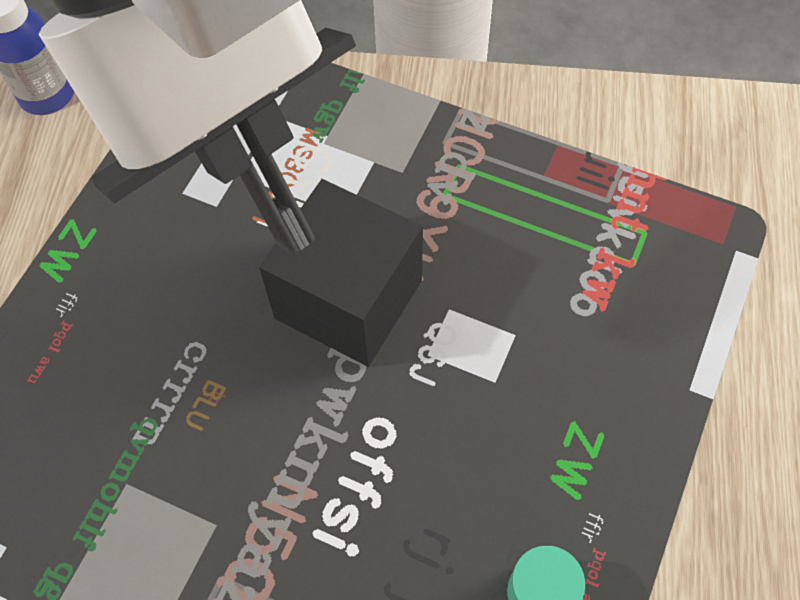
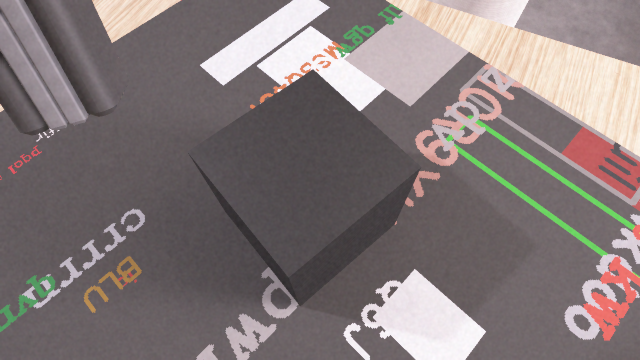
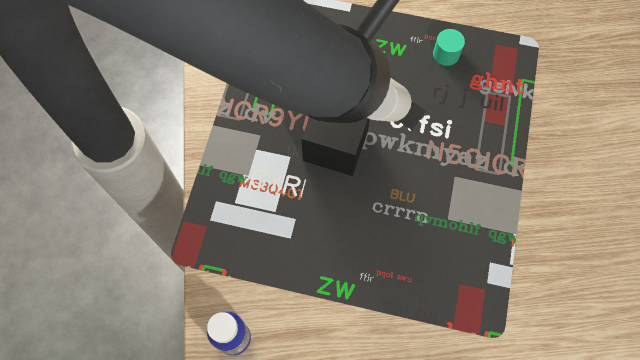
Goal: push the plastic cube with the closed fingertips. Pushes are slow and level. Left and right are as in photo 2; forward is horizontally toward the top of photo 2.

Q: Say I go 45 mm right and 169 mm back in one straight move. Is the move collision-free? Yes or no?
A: Yes
